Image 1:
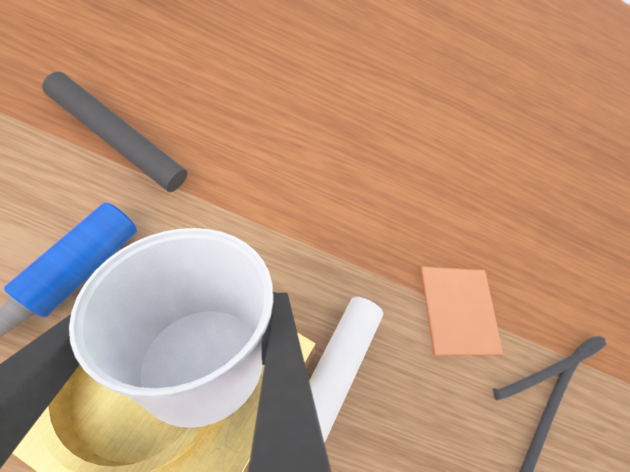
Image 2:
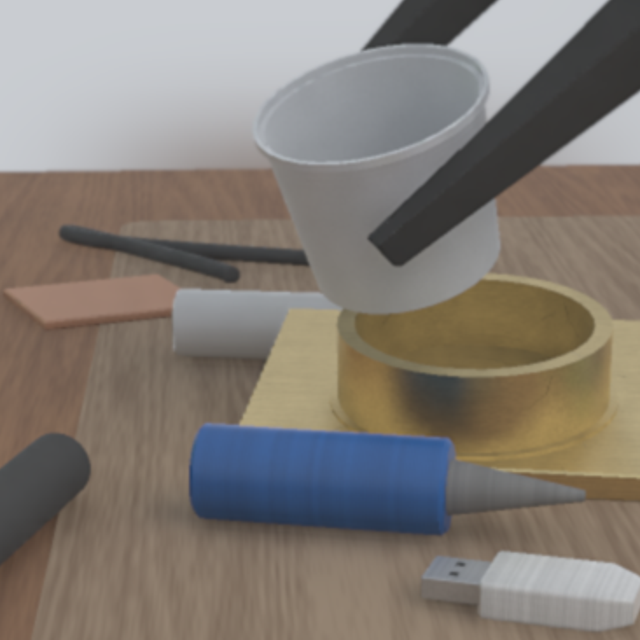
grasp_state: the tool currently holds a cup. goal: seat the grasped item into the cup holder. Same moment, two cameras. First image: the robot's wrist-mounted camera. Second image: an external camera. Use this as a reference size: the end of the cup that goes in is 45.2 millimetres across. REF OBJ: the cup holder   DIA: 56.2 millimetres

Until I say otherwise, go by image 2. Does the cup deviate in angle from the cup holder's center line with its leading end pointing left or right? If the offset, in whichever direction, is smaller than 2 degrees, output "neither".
Right

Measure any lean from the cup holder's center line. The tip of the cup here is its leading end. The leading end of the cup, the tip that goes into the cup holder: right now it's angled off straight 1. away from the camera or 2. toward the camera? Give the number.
1

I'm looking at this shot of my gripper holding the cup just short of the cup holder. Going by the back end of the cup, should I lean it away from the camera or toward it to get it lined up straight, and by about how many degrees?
Away from the camera, 11.2°

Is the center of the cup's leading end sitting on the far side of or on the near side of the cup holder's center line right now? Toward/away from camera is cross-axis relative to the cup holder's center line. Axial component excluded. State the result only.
Far side

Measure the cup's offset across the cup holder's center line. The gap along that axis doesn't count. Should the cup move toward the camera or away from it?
toward
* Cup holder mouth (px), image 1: [132, 379]
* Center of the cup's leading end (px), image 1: [202, 362]
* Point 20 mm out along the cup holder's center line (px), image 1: [114, 371]
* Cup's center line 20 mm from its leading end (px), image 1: [192, 337]
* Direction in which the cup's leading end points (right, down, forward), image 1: [-0.05, 0.68, 0.73]
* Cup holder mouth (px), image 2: [473, 321]
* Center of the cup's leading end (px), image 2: [408, 260]
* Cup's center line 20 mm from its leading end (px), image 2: [390, 190]
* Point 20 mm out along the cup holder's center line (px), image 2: [475, 241]
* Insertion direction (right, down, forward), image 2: [0.03, 0.91, 0.41]
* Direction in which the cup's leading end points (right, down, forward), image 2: [0.24, 0.80, 0.55]
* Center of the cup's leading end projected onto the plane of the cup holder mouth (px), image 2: [408, 288]
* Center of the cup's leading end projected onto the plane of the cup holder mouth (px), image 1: [204, 365]
